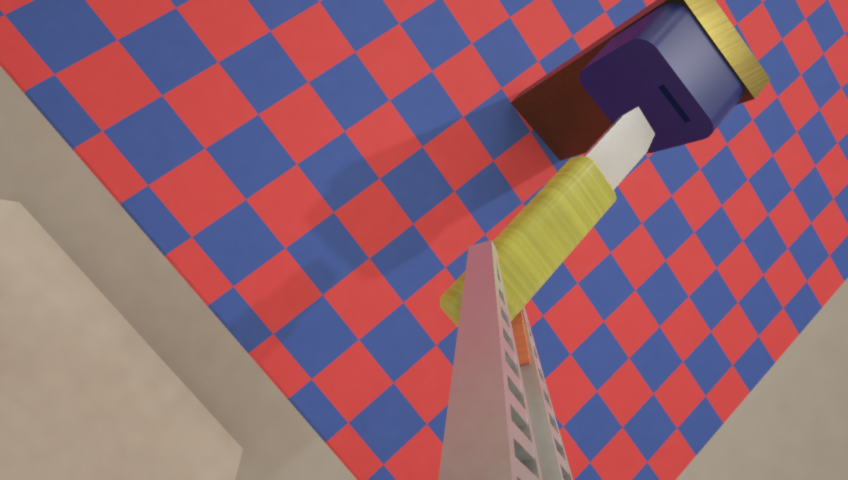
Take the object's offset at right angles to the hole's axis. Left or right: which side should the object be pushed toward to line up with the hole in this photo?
right
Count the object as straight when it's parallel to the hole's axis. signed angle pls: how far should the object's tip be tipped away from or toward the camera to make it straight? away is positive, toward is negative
-2°
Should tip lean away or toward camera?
toward
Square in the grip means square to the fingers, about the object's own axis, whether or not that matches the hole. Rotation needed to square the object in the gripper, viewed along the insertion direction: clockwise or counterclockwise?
Clockwise
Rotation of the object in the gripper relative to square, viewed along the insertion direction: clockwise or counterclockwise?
Counterclockwise
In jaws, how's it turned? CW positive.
-27°
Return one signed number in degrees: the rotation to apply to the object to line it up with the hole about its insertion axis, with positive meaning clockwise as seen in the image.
-6
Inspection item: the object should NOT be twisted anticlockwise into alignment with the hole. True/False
False
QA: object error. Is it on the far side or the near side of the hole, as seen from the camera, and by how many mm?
Near side, 2 mm
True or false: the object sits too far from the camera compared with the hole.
False
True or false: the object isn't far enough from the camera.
True
